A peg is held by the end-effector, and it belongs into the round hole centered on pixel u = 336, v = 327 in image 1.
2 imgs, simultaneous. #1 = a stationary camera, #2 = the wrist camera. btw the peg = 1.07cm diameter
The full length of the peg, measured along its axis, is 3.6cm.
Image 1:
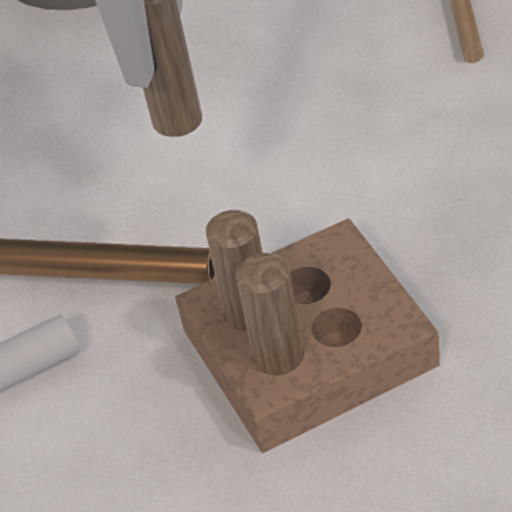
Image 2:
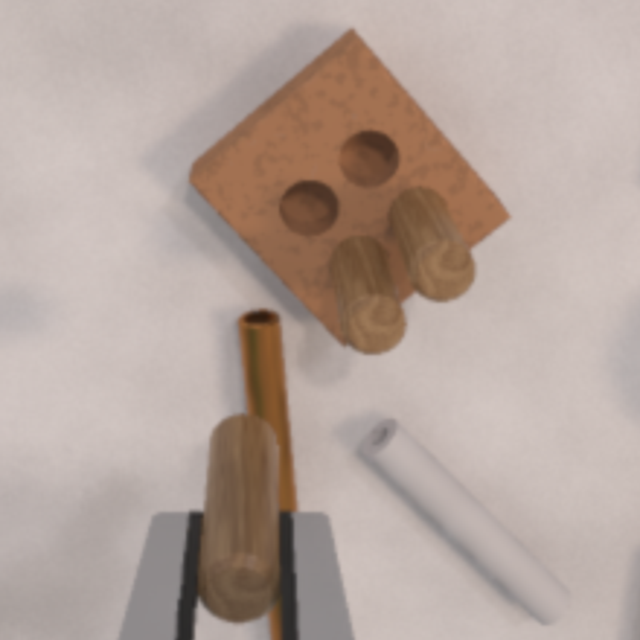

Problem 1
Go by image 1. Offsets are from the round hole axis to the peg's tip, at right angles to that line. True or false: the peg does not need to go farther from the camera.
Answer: True
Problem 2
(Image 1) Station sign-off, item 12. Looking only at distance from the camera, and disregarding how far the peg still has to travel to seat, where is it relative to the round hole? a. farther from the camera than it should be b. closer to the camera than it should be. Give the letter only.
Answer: a
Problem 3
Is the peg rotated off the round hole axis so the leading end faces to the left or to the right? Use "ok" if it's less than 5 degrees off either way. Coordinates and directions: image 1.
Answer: ok
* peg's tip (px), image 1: (178, 123)
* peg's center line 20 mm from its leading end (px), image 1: (160, 49)
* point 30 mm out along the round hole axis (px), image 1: (323, 232)
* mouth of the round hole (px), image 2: (369, 159)
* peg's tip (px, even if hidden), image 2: (243, 439)
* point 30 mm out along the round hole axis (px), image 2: (388, 215)
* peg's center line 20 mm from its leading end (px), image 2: (240, 517)
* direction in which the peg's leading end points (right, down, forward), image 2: [0.00, -0.28, 0.96]
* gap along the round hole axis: 34 mm
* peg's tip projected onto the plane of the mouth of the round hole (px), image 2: (246, 342)
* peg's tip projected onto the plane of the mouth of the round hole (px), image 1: (203, 233)
